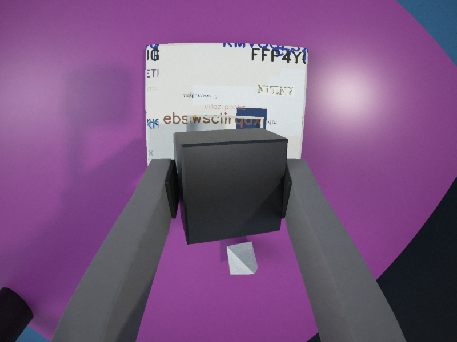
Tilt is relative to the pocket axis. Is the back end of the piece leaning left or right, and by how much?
Right, 18°
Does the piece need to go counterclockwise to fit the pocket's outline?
No
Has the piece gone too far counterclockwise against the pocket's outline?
Yes
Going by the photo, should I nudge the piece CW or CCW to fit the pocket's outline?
Nudge it 2° CW.
